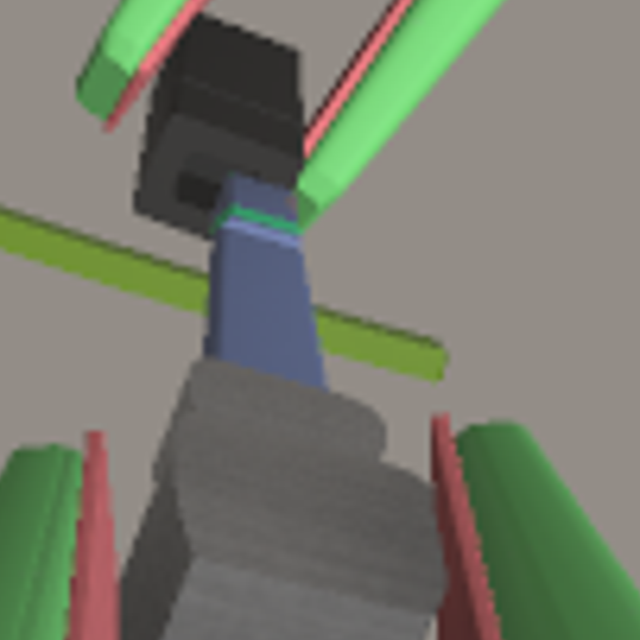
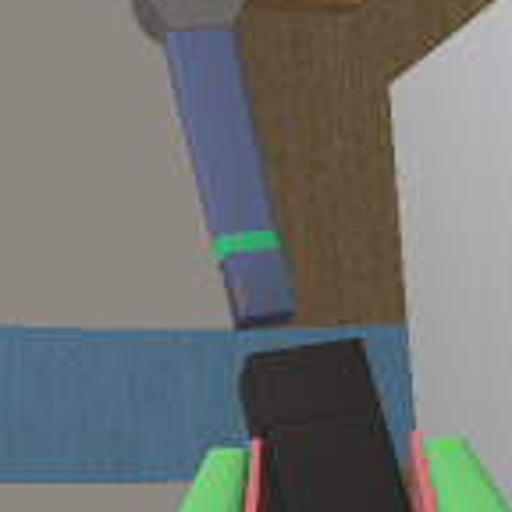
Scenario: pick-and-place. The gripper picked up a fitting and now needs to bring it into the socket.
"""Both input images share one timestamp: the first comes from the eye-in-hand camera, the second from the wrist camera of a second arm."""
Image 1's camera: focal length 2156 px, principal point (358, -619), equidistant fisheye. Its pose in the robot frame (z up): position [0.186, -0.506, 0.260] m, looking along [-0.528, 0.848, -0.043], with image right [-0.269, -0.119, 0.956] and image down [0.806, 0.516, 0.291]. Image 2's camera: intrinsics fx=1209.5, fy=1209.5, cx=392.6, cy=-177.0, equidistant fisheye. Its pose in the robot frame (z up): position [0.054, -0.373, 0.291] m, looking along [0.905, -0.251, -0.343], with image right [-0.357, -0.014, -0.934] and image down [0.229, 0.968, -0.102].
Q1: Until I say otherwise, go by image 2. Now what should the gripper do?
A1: Swing the fitting's rear end 3 deg further from the camera, pivoting on its leading end. Turn it 3 deg clockwise, as seen from its rear end. Shift the fitting 1.9 mm to the right and 1.9 mm further from the camera. Then guide it straight in.
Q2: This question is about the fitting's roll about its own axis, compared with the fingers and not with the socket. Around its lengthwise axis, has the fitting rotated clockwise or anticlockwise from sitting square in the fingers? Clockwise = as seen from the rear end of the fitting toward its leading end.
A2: clockwise
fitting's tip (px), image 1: (254, 202)
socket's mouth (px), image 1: (217, 187)
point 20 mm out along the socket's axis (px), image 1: (209, 311)
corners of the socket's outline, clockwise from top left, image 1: (190, 147), (267, 176), (245, 225), (168, 197)
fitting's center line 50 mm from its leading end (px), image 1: (277, 576)
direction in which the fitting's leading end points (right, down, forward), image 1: [-0.07, 0.00, 1.00]
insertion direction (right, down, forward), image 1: [-0.03, -0.04, 1.00]
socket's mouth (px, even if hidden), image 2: (298, 363)
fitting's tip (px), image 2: (265, 321)
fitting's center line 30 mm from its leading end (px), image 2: (200, 43)
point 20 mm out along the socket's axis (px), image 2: (250, 173)
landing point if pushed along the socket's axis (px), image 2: (275, 361)
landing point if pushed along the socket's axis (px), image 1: (255, 180)
